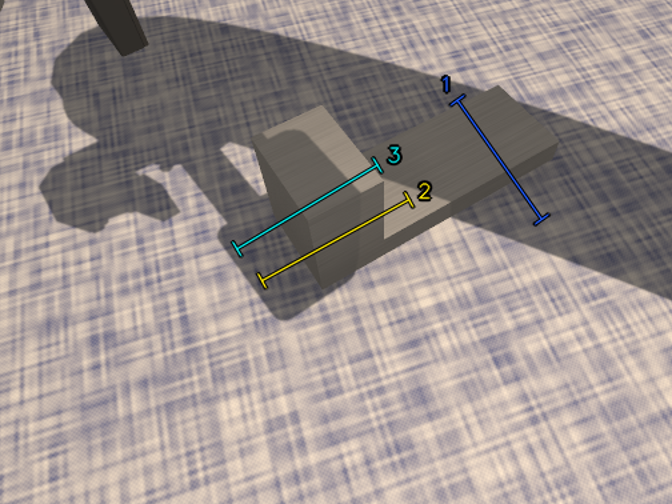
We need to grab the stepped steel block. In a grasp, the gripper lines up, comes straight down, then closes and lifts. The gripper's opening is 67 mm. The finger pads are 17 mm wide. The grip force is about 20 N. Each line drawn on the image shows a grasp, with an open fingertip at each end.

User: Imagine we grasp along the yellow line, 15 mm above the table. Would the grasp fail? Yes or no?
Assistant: No
